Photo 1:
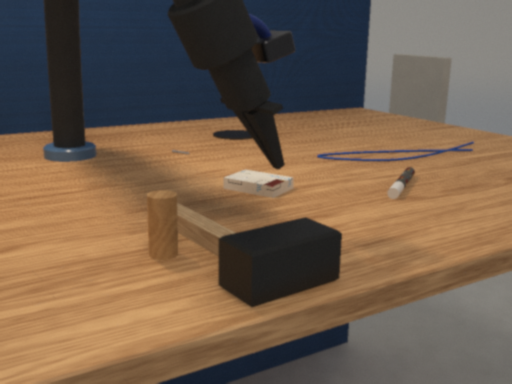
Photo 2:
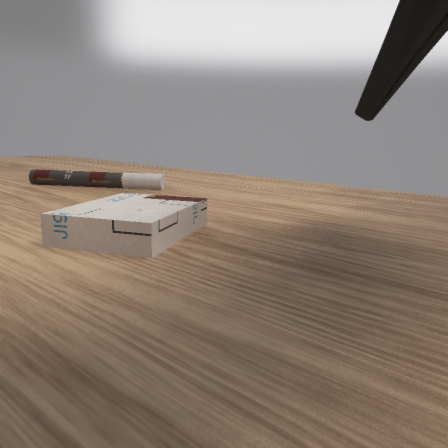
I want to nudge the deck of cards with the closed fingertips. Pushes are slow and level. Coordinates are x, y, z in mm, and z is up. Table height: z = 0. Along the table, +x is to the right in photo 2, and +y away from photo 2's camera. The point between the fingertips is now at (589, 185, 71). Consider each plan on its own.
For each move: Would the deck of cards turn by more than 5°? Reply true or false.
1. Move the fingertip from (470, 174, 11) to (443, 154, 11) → true
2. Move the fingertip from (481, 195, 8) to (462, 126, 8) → true
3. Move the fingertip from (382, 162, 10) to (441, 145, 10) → true
